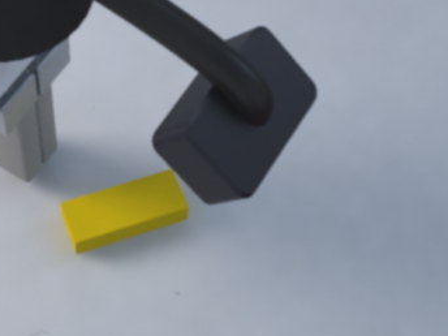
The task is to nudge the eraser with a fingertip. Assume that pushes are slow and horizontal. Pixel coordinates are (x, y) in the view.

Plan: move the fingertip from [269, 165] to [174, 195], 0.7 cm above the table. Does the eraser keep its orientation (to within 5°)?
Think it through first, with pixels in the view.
In the view, it goes mostly left.
The center of mass is at [124, 211].
The push's line passes through the center of mass.
Pushing left, through the center of mass, slides it with almost no turn.
Answer: Yes
